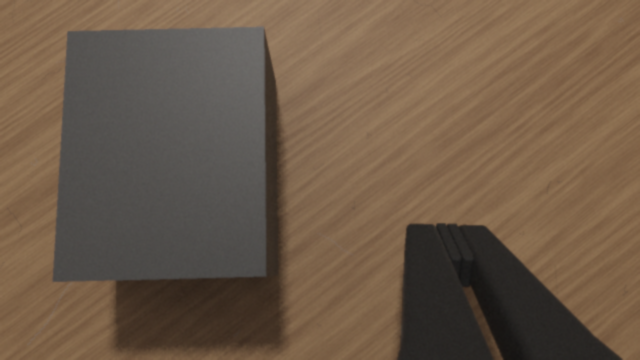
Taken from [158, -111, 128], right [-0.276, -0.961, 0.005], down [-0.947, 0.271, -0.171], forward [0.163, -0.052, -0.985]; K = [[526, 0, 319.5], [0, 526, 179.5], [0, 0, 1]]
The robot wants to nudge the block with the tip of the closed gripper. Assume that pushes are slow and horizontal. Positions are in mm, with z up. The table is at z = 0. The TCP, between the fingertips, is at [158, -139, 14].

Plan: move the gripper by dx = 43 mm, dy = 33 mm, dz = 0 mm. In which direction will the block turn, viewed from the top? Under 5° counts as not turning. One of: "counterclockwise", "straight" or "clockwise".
counterclockwise

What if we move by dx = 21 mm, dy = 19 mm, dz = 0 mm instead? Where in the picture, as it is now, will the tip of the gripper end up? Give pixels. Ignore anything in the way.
[333, 165]

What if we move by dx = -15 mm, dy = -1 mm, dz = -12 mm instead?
[457, 300]
